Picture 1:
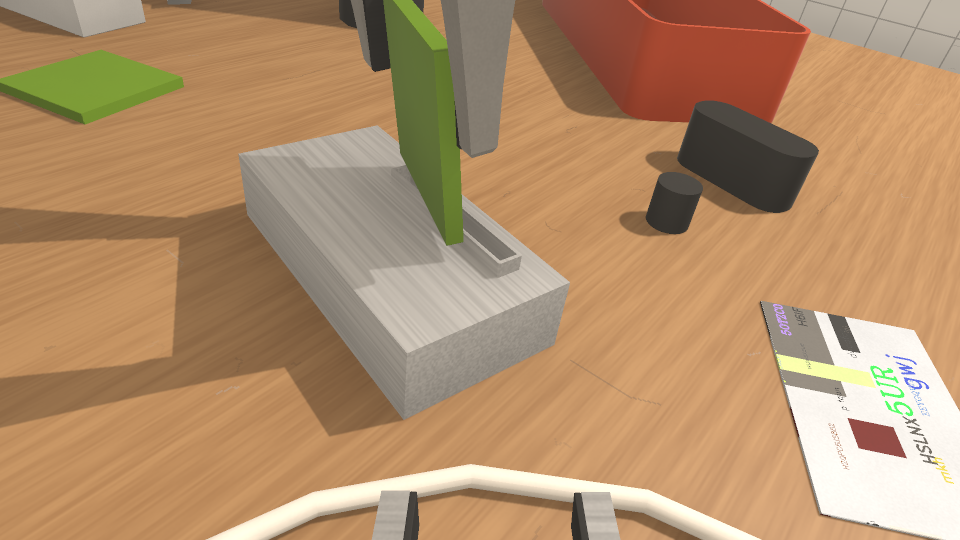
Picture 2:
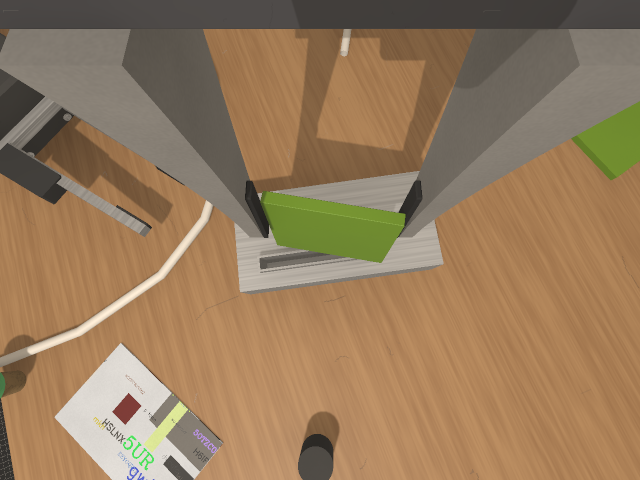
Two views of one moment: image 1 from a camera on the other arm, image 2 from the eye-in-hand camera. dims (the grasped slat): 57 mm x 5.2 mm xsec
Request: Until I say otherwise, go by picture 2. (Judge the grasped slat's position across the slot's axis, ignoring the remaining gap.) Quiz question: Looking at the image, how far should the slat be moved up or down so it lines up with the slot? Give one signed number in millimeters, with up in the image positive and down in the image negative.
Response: -3.5 mm
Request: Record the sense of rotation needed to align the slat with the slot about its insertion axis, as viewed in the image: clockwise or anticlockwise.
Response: anticlockwise
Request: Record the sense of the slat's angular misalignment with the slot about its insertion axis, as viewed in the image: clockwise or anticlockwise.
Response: clockwise
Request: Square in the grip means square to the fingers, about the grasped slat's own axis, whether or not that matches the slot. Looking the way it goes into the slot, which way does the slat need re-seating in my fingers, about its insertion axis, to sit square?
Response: Counterclockwise
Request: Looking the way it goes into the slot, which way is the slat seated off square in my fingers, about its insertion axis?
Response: Clockwise
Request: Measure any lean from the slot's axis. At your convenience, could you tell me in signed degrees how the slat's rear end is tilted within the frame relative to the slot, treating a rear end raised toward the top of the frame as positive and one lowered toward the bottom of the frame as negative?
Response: +7°
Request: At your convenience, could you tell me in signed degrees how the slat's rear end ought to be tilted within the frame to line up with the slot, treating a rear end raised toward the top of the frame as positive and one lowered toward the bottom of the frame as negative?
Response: -7°
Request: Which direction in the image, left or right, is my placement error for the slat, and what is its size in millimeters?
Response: Right, 9.2 mm
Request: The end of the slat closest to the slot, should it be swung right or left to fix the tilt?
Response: It should be swung right.
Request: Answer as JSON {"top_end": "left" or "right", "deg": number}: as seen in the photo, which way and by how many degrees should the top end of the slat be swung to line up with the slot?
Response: {"top_end": "left", "deg": 2}
